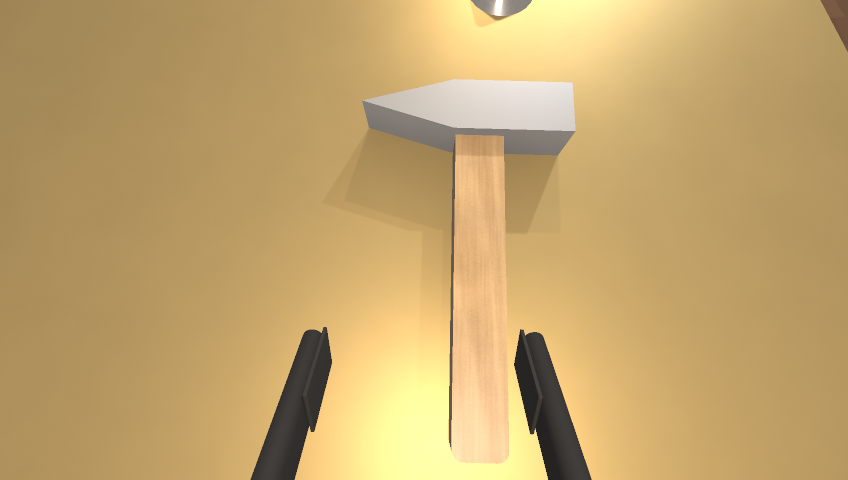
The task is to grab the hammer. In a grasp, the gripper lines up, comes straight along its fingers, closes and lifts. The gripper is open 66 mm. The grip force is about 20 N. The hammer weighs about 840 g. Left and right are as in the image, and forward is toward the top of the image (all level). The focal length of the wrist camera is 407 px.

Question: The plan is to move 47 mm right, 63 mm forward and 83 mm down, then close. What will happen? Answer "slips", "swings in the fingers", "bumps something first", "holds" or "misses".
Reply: swings in the fingers

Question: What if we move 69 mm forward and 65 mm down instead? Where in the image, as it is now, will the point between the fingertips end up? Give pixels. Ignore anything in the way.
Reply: [423, 213]

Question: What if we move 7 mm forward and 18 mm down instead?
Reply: [423, 326]

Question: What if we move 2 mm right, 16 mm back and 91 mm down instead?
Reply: [427, 372]
